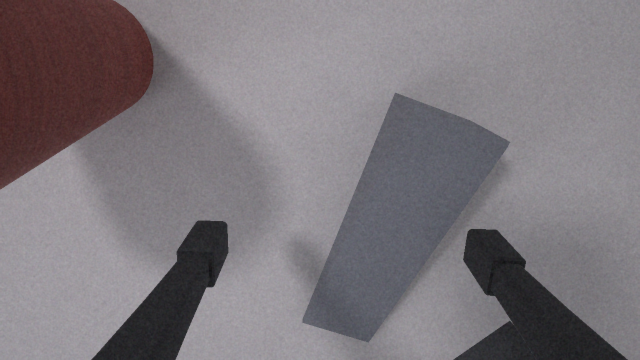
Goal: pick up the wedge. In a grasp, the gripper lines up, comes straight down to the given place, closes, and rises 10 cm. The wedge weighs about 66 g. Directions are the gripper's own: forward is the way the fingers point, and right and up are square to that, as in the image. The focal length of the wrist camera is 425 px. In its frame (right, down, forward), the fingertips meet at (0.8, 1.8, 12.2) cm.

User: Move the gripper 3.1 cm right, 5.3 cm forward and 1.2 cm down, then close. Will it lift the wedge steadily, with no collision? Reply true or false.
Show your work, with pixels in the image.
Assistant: Open fingertips: (328, 209) and (491, 214)
Their height above the table: 0.5 cm
Way in: clear.
The fingers overlap it by 2.1 cm from their tips.
Width at the pads: 3.5 cm
Once gripped, the pads press on it about 15° from head-on.
Weight: about 66 g
Center of mass: (399, 206), 0.6 cm horizontally from the middle of where it's gripped
The pads can hold that.
Answer: true

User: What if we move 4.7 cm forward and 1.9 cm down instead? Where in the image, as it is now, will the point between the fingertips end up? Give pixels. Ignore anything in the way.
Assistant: (337, 232)

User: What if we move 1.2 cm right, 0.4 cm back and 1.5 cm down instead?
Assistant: (385, 294)
